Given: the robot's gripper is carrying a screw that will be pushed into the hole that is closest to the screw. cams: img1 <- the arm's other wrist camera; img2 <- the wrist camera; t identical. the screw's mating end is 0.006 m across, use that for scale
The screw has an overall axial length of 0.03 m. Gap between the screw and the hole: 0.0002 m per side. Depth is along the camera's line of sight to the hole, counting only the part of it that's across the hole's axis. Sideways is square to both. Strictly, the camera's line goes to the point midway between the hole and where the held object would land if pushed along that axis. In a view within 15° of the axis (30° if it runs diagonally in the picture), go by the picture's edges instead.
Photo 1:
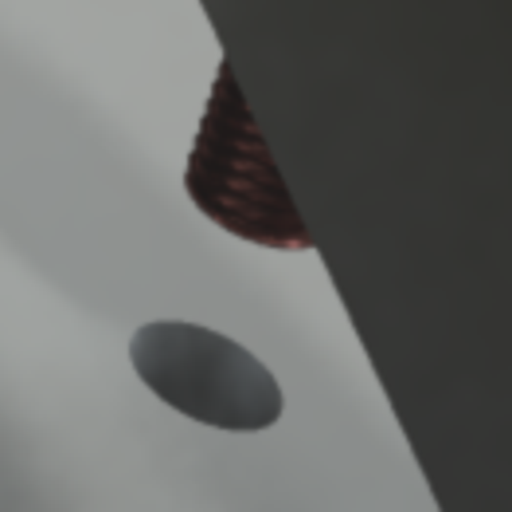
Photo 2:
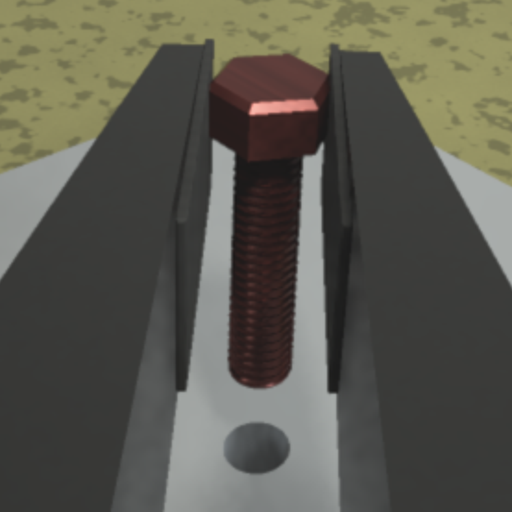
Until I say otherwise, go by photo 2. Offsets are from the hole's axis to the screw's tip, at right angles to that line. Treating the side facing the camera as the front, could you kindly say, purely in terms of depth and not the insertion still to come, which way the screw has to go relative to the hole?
Toward the front

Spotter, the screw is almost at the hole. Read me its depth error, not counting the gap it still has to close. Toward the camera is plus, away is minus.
-1 mm
